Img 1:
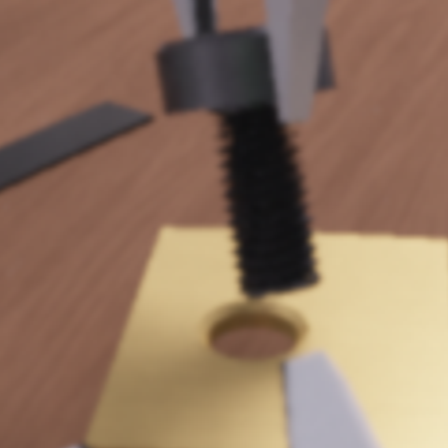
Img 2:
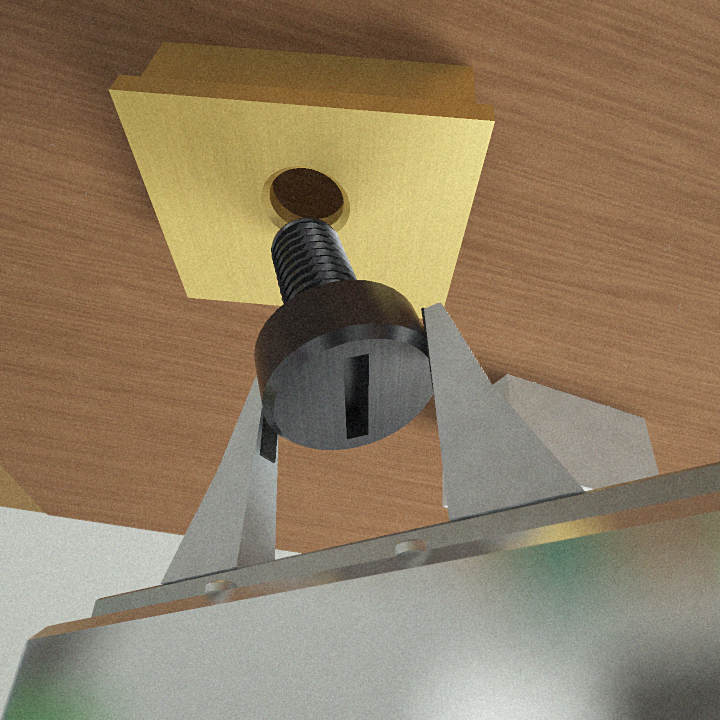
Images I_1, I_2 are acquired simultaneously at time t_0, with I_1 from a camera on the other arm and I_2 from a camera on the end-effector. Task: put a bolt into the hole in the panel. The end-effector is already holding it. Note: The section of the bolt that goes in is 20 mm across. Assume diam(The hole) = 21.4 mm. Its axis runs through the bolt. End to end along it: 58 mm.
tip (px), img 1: (280, 288)
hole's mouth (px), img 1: (253, 328)
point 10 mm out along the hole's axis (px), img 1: (252, 290)
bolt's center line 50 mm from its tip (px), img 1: (244, 65)
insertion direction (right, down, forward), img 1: [0.03, 0.78, 0.63]
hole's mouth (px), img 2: (305, 205)
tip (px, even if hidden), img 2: (305, 247)
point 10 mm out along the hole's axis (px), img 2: (300, 229)
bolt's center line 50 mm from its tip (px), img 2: (348, 373)
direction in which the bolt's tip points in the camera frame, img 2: [-0.26, -0.70, 0.67]
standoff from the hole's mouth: 10 mm
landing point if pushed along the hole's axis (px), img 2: (310, 222)
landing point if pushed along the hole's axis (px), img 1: (280, 327)
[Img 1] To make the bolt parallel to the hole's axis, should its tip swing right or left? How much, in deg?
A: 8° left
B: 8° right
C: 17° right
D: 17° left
A
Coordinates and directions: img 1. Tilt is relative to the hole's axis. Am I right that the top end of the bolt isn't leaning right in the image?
Yes
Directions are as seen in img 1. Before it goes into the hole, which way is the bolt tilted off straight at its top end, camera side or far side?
Far side
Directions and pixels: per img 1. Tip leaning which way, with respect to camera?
Toward the camera.
